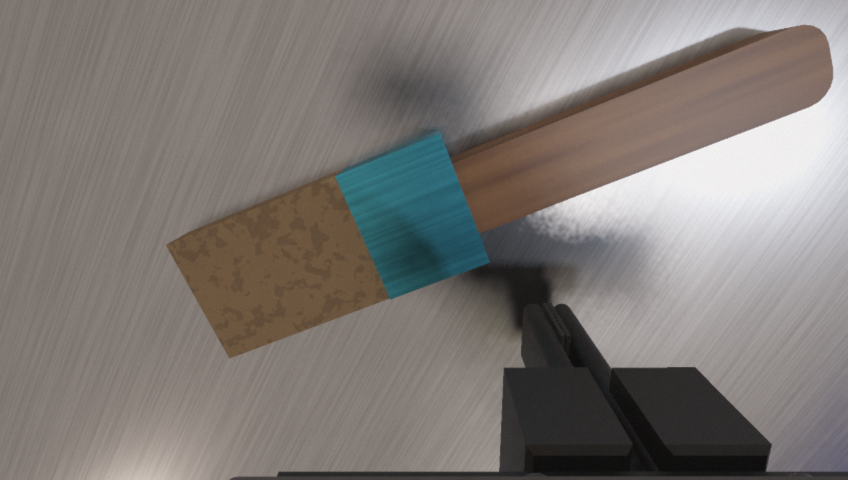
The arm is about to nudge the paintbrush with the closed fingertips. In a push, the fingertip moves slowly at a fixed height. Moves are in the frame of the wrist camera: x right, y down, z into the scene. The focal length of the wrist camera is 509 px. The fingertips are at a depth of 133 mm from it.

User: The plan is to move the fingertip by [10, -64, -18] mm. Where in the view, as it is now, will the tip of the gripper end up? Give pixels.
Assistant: [610, 61]

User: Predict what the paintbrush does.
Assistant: It slides, and turns counterclockwise by about 20° (seen from above).

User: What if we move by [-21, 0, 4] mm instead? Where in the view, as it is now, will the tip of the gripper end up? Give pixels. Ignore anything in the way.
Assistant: [462, 329]

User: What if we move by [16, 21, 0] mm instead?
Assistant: [607, 412]
